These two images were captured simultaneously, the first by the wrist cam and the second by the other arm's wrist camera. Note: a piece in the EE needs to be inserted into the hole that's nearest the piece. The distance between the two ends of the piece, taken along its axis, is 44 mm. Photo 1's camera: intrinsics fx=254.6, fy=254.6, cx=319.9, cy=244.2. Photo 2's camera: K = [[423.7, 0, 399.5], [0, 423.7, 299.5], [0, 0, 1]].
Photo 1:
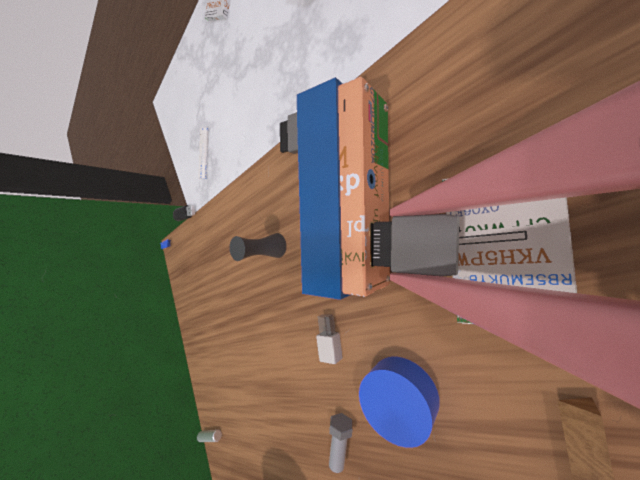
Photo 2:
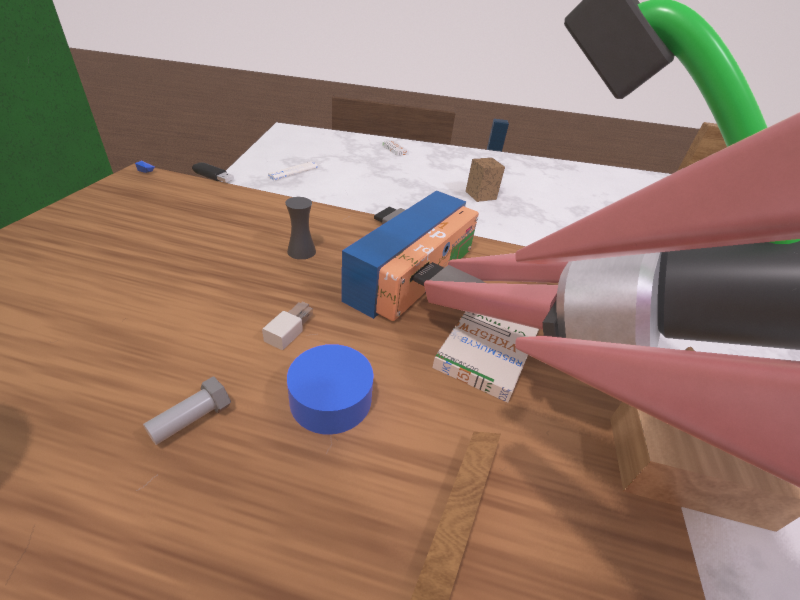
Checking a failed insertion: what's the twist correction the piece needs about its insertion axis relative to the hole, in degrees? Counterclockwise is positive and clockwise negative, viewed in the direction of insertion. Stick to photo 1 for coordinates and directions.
3°
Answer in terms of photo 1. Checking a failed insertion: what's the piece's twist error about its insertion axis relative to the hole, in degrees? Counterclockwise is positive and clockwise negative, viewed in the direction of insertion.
-3°
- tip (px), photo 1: [374, 243]
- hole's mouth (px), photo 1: [372, 244]
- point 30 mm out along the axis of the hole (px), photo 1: [424, 245]
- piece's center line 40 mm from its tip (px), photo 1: [449, 245]
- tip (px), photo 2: [423, 271]
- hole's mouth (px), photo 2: [419, 271]
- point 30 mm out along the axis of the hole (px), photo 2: [456, 288]
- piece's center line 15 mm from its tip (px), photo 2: [441, 279]
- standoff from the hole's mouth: 2.1 mm
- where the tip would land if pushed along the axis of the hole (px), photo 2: [420, 270]
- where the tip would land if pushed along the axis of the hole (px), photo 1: [371, 243]
